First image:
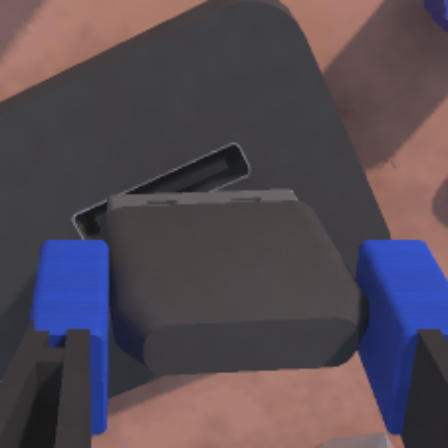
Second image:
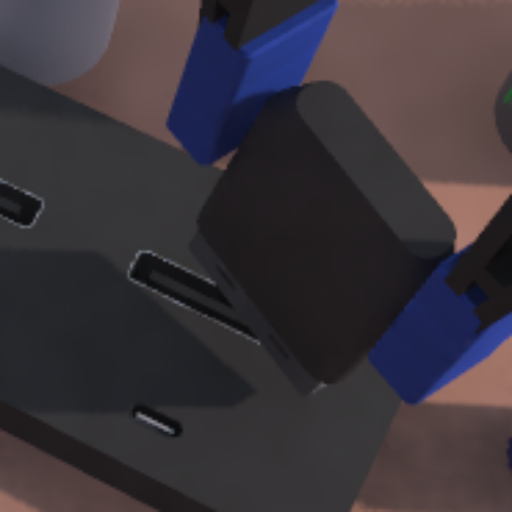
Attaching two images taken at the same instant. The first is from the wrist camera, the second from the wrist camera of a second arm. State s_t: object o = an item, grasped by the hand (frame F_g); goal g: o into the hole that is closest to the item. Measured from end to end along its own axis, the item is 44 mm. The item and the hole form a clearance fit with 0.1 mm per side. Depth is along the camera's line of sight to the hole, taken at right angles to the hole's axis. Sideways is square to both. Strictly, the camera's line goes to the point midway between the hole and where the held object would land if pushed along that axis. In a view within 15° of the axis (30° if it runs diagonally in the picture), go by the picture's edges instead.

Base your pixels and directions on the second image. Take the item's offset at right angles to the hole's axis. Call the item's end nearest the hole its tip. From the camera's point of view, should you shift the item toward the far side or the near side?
The far side
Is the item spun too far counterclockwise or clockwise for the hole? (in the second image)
Clockwise
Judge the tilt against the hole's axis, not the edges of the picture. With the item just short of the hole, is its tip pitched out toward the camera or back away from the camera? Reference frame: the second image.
Back away from the camera
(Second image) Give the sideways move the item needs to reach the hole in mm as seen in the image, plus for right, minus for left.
-6.3 mm
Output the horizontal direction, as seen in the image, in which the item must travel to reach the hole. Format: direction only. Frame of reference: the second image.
left
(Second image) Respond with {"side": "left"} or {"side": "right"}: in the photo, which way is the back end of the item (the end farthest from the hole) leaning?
{"side": "right"}
